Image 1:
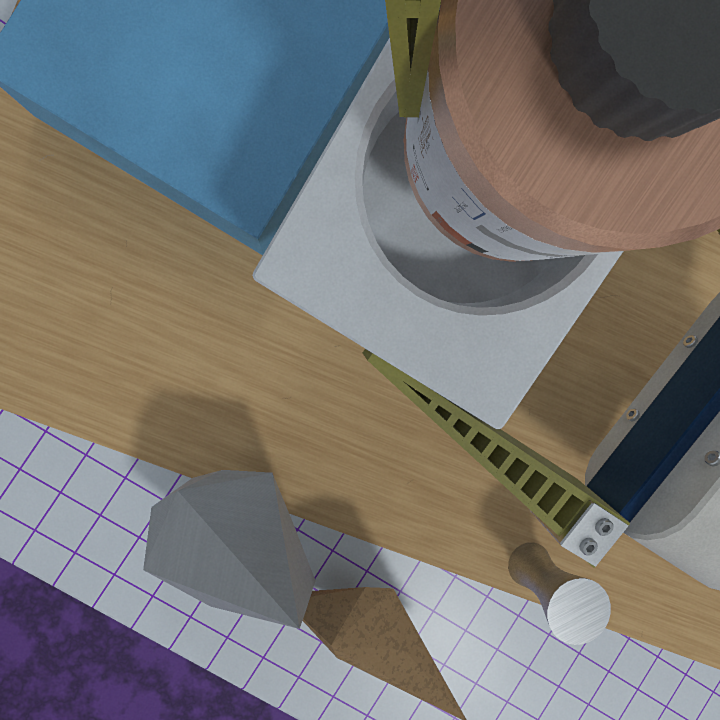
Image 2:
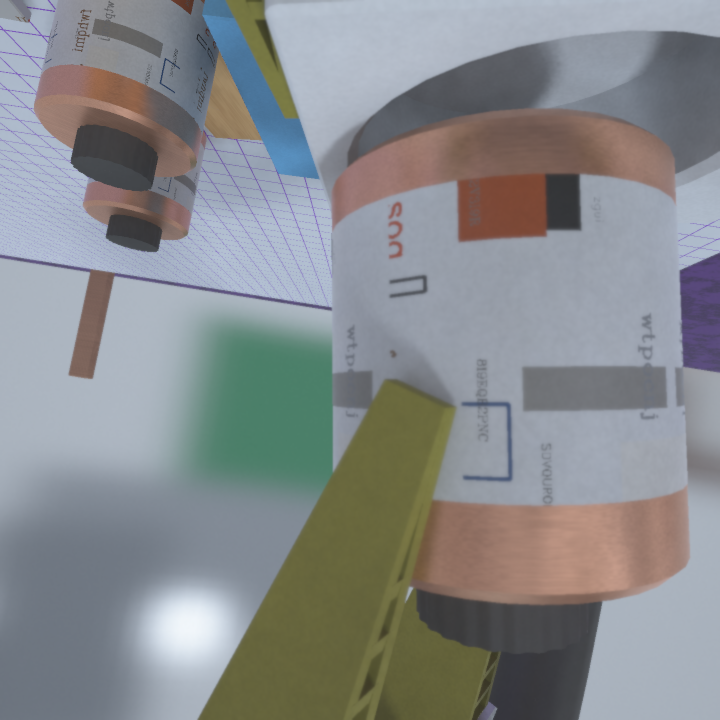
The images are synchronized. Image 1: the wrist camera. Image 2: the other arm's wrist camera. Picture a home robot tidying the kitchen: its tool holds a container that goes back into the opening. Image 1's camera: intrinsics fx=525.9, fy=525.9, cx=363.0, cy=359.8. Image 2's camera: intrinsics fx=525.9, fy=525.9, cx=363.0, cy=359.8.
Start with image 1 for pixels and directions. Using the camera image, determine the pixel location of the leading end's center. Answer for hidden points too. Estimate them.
(517, 145)
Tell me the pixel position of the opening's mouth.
(489, 180)
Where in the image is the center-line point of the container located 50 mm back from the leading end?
(611, 65)
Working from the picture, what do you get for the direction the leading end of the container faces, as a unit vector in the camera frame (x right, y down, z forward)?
[0.00, -0.16, 0.99]
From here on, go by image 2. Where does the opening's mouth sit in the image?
(541, 161)
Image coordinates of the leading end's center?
(490, 186)
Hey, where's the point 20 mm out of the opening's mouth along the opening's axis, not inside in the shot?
(544, 271)
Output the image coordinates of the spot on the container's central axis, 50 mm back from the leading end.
(496, 466)
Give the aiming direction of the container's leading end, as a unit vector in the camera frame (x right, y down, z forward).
[-0.01, -1.00, 0.05]
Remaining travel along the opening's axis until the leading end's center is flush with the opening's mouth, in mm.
4.5 mm
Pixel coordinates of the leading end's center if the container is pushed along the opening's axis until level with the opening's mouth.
(489, 161)
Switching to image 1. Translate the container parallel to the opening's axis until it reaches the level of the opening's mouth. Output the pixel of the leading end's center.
(512, 149)
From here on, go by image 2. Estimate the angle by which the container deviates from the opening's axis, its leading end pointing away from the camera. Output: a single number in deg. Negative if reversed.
0.0
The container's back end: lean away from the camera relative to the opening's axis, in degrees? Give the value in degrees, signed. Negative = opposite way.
0.0
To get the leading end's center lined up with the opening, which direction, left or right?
Right
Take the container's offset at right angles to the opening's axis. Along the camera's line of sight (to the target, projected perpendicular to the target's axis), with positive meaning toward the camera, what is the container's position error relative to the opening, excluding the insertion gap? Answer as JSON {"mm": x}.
{"mm": 2.9}
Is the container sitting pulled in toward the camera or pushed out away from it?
Pulled in toward the camera, 2.9 mm.
